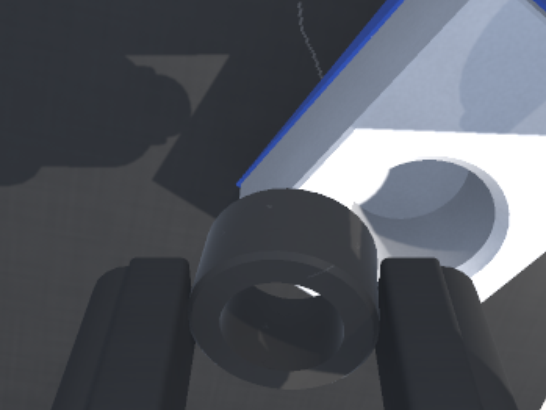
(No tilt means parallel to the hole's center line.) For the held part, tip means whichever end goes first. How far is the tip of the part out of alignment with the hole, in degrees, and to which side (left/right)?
6 degrees, right
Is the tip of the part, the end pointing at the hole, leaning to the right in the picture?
Yes
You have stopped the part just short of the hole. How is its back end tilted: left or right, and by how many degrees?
Left, 6°
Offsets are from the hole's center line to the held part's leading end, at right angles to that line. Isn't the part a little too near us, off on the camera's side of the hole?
Yes
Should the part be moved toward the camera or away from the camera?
away from the camera
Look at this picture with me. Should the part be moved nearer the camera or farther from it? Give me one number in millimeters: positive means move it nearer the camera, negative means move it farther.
-13.4 mm
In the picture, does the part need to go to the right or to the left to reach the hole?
It needs to go to the right.
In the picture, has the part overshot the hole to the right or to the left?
It has overshot to the left.
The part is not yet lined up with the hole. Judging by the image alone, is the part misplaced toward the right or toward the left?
Toward the left
